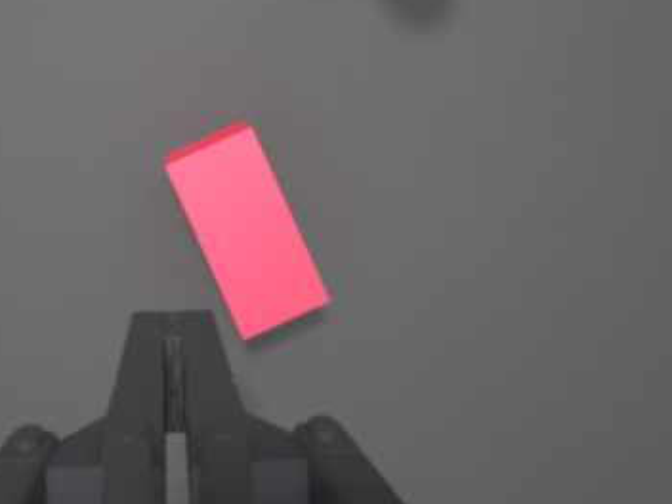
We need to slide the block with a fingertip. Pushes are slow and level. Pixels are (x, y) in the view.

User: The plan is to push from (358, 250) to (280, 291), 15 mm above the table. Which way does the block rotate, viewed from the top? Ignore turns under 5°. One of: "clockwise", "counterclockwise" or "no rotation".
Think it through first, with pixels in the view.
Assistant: In the view, it goes mostly left.
The center of mass is at (242, 224).
The push's line passes below the center of mass.
Pushing left, below the center of mass, turns it clockwise.
Answer: clockwise
